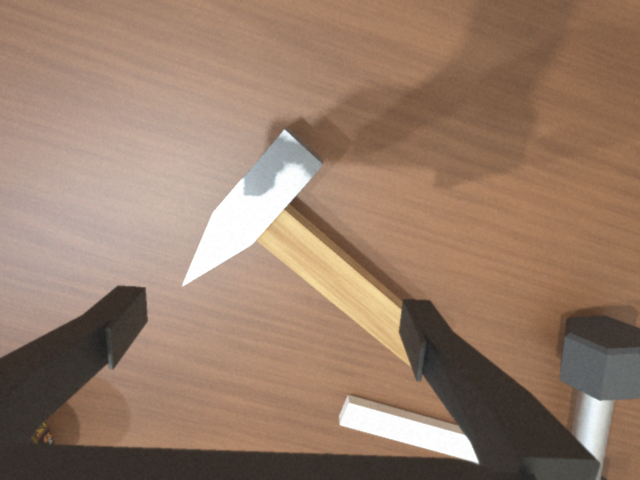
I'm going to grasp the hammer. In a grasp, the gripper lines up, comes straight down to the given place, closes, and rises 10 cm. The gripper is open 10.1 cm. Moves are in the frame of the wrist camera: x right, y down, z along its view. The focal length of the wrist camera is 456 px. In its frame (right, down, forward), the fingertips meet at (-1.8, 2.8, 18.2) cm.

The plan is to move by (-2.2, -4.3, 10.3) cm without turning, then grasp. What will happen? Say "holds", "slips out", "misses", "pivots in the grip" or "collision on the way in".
misses
